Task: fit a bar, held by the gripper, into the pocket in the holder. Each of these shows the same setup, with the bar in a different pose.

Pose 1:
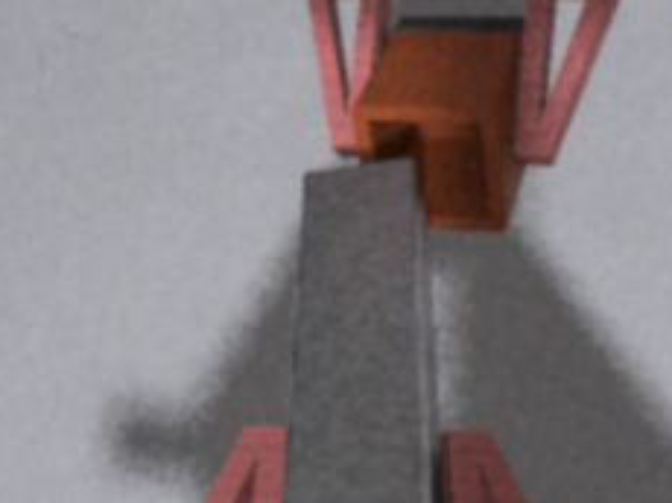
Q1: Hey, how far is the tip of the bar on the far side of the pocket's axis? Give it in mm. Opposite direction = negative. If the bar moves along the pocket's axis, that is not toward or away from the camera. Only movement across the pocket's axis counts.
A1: 3
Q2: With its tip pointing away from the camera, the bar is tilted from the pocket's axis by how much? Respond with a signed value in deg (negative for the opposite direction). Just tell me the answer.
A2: 5.1
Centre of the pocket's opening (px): x=429, y=169
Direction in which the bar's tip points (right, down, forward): [0.08, -0.54, 0.84]

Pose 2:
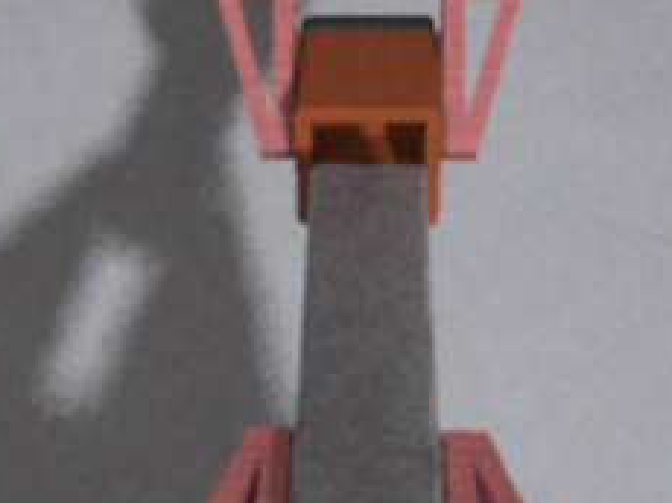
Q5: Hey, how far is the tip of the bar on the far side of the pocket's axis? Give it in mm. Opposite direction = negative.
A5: 0
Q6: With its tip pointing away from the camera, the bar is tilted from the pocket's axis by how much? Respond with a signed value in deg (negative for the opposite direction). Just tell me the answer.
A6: 0.0
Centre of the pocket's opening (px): x=367, y=168
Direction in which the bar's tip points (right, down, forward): [0.08, -0.54, 0.84]

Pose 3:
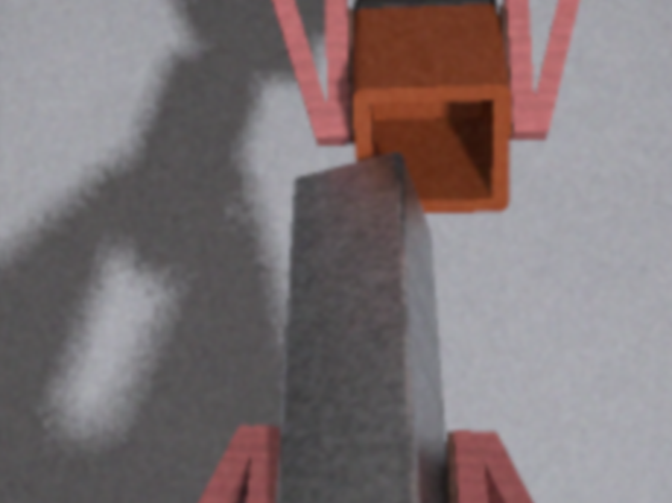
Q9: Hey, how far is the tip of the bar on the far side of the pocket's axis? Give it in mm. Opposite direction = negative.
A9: 8
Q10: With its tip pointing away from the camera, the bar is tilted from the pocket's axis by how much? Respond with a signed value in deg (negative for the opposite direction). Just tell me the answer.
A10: -0.4
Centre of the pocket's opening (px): x=432, y=152
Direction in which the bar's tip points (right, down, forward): [0.07, -0.55, 0.83]

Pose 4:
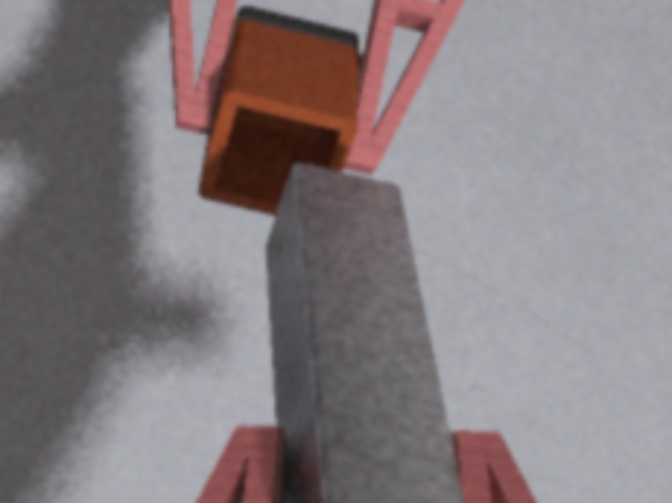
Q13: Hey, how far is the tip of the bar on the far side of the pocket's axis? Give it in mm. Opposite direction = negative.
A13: -5
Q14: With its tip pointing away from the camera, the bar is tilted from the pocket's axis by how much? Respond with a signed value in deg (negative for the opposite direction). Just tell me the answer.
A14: 2.2
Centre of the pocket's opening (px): x=276, y=160
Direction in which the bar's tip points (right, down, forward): [-0.02, -0.51, 0.86]
